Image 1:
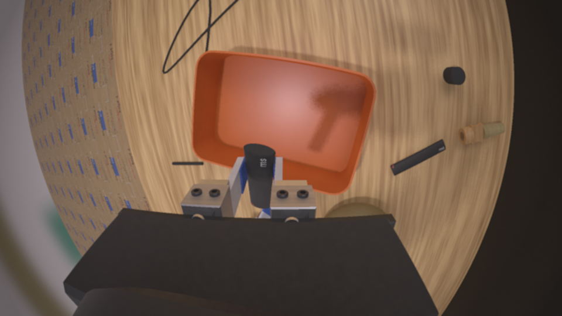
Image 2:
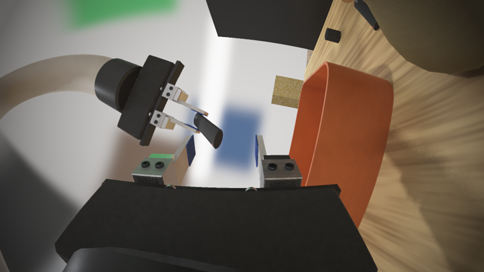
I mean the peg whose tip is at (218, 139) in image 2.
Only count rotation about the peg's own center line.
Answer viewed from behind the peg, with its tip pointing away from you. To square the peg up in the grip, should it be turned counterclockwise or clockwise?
counterclockwise

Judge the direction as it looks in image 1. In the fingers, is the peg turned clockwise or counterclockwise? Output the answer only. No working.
clockwise

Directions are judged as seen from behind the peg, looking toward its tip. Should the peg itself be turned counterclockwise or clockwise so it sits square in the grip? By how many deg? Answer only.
counterclockwise, 11°
